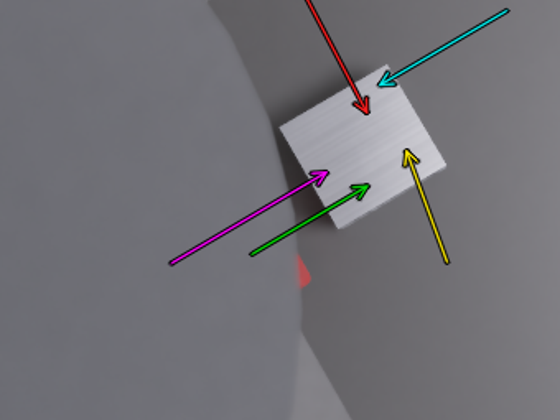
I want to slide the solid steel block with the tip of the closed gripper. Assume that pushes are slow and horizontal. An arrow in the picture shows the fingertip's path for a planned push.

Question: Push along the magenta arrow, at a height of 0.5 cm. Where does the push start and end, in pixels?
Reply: From [171, 263] to [326, 172]

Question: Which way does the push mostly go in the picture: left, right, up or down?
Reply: right

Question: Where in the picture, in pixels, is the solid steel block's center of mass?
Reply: [364, 148]

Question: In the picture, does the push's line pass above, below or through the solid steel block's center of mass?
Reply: Through it

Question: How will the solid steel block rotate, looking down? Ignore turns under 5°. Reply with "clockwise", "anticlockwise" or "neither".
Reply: neither
